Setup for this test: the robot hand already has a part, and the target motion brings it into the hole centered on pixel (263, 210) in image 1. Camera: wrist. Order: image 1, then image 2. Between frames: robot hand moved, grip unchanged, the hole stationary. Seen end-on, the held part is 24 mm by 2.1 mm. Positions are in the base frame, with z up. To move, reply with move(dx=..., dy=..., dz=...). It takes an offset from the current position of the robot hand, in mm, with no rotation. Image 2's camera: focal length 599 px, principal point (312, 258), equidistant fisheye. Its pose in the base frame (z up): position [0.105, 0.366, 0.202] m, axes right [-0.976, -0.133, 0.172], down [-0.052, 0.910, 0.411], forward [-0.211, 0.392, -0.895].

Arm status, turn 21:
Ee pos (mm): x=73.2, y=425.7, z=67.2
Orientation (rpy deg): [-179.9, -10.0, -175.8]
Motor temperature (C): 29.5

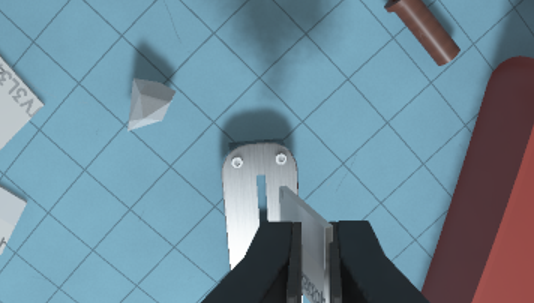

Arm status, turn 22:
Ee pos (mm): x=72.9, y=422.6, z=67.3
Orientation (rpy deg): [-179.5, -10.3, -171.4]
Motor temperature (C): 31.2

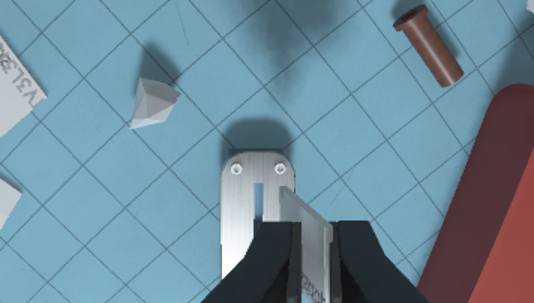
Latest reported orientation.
[-179.5, -10.3, -171.4]
